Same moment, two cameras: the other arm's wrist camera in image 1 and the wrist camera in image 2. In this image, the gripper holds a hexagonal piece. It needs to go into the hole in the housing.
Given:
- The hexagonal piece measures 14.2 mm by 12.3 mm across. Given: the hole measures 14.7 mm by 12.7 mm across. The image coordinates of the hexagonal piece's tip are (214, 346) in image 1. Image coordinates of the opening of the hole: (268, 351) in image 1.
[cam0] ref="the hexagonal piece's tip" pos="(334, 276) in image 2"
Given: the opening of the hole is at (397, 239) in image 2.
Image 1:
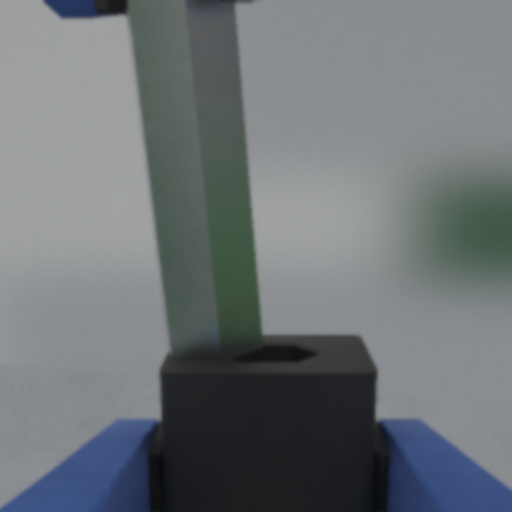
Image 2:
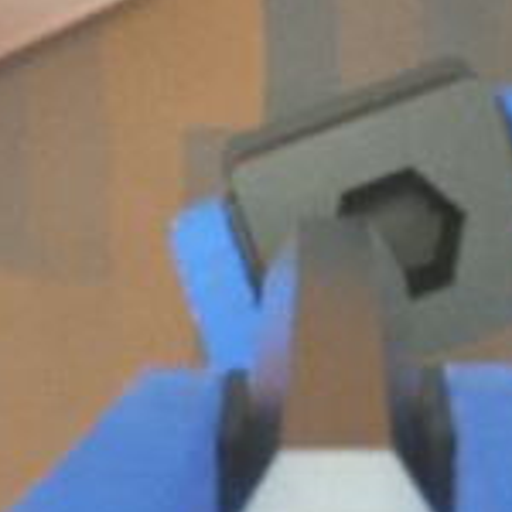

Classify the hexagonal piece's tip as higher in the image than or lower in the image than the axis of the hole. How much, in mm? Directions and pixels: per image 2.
3.6 mm lower
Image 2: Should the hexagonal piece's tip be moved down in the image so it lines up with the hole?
no
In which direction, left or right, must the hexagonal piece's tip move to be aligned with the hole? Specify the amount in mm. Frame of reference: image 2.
6.5 mm right
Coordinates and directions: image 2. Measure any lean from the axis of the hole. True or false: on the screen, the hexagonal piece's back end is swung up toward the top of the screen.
False
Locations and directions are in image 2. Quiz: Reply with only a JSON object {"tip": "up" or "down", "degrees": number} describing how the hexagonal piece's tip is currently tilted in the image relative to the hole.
{"tip": "up", "degrees": 6.5}
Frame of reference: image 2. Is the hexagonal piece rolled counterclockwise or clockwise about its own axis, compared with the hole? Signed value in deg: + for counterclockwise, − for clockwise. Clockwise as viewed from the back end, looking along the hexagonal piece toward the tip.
-19.6
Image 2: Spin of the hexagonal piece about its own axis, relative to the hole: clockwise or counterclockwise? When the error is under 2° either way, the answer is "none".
clockwise
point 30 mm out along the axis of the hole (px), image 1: (268, 120)
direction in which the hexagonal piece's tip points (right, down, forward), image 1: [0.08, 0.92, 0.39]
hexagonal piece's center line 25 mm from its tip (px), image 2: (335, 347)
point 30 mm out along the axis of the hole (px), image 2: (425, 282)
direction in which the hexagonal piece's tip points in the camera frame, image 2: [-0.01, -0.34, 0.94]
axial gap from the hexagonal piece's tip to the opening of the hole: 1.0 mm
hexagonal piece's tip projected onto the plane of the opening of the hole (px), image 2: (334, 274)
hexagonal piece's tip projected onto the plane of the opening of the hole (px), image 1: (214, 353)
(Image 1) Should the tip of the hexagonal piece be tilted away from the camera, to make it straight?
No
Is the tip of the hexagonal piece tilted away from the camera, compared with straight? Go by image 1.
Yes
